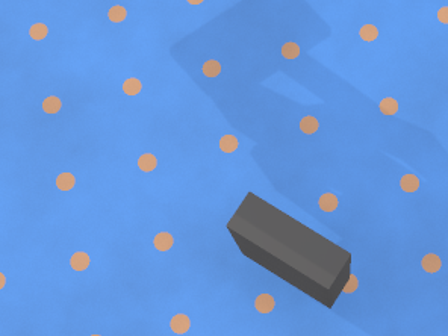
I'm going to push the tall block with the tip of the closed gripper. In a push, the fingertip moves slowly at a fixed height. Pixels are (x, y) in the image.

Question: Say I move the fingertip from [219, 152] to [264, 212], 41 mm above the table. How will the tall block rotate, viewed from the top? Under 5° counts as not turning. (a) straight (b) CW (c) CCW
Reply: a
